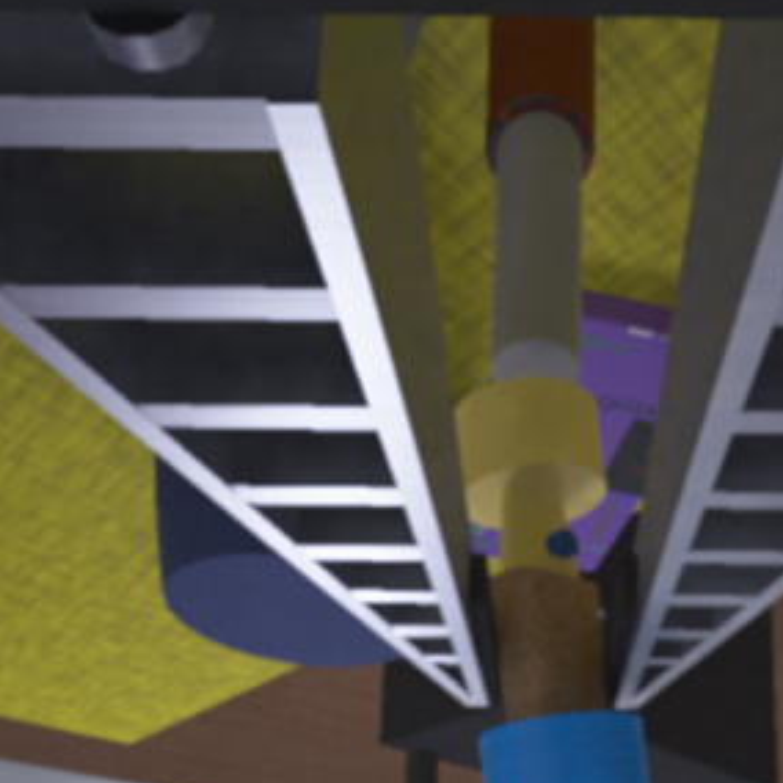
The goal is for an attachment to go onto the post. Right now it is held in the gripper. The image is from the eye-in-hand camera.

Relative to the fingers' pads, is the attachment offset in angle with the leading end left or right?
Left
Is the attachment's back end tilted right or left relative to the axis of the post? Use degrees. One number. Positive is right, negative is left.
7.6
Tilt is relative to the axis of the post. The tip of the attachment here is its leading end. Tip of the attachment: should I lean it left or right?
Right.
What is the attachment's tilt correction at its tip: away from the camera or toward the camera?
The tip needs 7.6° away from the camera.
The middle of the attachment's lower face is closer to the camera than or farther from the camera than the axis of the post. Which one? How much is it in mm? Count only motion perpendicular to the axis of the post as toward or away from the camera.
4 mm closer
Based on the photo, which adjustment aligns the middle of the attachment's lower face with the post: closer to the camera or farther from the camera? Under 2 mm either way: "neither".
Farther
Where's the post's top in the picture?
(536, 372)
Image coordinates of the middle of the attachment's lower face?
(523, 418)
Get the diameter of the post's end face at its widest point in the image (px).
89
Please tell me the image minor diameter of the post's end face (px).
63
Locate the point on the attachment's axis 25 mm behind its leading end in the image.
(539, 559)
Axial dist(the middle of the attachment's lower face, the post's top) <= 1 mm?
No
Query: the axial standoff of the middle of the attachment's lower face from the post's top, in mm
13
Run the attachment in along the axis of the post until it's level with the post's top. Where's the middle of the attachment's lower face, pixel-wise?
(524, 354)
